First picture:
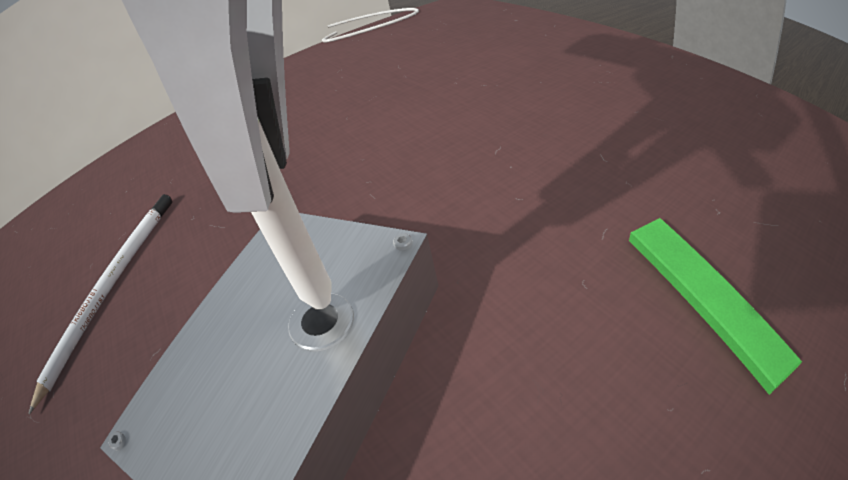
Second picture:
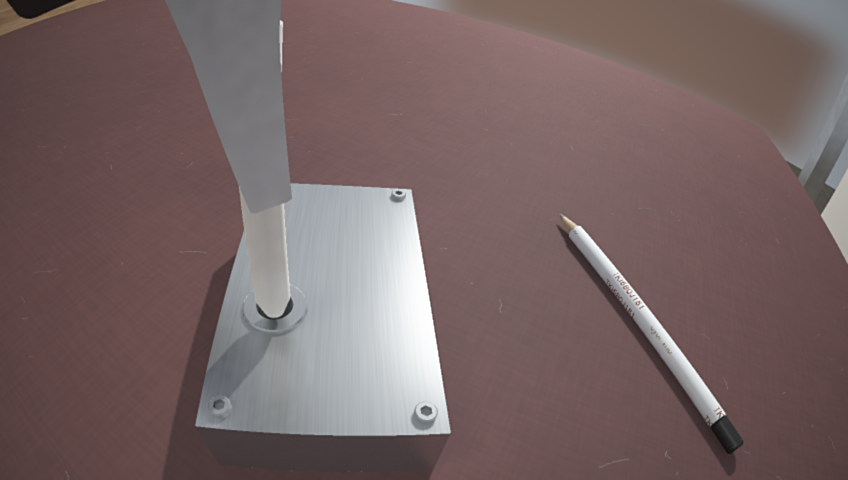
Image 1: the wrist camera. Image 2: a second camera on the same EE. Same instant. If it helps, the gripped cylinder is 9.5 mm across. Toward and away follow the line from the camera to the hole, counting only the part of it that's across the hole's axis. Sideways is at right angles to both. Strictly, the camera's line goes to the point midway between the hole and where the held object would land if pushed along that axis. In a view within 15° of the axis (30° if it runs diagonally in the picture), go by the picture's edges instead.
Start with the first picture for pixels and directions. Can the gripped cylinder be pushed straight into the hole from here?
No. Move the gripped cylinder 3 mm left and 3 mm to the near side. Then guide it straight in.
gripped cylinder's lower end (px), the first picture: [321, 301]
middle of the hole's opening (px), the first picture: [319, 319]
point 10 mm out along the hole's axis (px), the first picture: [306, 296]
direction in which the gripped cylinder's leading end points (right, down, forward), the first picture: [0.17, 0.71, 0.69]
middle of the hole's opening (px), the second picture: [274, 305]
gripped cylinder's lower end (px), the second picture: [274, 310]
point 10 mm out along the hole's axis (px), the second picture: [271, 279]
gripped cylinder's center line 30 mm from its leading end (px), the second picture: [264, 221]
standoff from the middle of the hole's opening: 3 mm
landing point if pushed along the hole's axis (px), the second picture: [275, 316]
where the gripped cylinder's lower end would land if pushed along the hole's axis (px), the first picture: [324, 307]
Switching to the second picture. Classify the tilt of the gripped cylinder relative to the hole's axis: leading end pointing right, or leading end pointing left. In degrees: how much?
0°
